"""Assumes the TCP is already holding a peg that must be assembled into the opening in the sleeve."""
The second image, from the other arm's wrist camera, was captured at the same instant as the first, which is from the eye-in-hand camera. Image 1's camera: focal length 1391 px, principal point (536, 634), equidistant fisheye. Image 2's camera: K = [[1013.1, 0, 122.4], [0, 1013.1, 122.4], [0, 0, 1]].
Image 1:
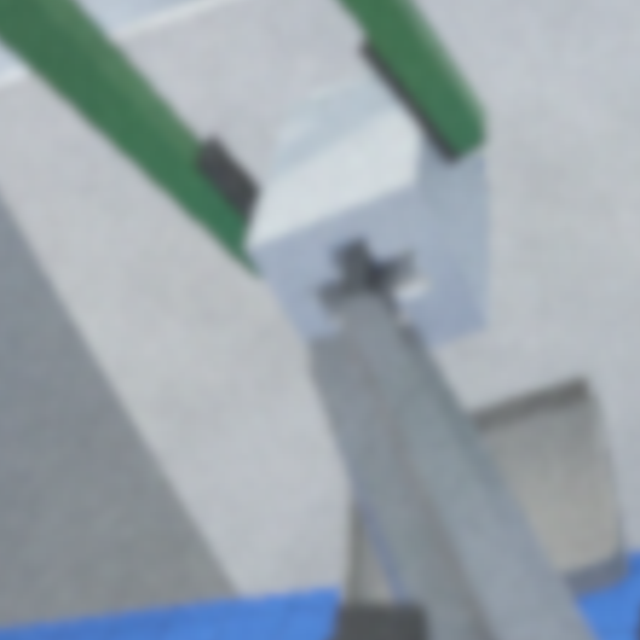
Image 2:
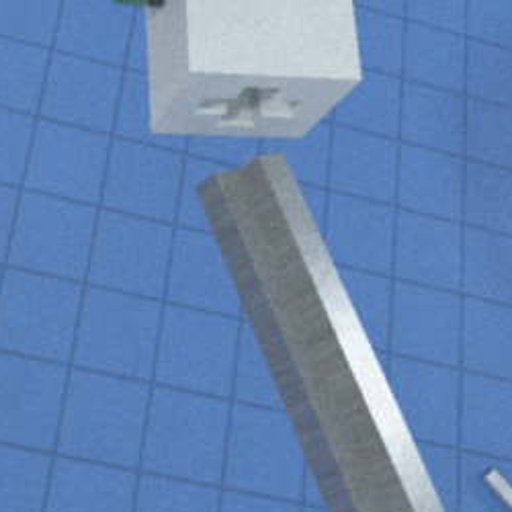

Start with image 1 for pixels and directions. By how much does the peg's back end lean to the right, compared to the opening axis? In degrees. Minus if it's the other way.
13
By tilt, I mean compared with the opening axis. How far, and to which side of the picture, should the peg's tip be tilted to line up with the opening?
13° to the right
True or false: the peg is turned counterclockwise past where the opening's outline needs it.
False
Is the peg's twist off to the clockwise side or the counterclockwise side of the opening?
clockwise
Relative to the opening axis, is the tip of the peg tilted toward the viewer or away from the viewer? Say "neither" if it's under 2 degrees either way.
Away
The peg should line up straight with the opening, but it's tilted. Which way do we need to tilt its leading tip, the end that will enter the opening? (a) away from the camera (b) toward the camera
b
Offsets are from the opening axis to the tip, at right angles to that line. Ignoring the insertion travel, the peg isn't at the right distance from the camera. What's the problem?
It's too far from the camera.
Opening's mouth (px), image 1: (368, 288)
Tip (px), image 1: (361, 345)
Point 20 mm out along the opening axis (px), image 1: (354, 397)
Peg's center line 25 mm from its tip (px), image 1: (410, 451)
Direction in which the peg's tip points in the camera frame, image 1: [-0.29, -0.55, 0.78]
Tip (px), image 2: (239, 173)
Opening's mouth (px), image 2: (250, 107)
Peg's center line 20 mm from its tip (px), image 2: (307, 332)
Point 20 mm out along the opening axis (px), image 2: (262, 272)
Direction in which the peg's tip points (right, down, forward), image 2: [-0.35, -0.88, 0.33]
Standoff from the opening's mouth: 0.8 cm
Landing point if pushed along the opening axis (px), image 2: (235, 113)
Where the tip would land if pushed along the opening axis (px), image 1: (366, 306)
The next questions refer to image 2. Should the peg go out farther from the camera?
No
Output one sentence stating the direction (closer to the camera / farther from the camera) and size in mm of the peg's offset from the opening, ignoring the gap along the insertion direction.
The peg is 1 mm farther from the camera.
